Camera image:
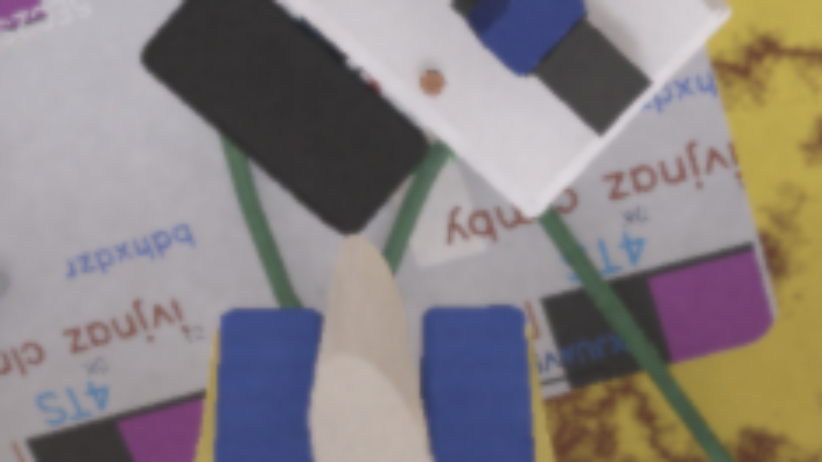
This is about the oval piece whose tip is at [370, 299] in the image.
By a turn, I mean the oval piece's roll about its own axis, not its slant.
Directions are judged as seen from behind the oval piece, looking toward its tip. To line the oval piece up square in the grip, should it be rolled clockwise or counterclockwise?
Clockwise

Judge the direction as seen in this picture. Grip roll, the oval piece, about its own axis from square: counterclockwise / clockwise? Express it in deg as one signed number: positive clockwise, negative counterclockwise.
-17.0

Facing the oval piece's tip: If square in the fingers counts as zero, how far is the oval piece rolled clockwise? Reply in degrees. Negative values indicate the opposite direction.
17.0
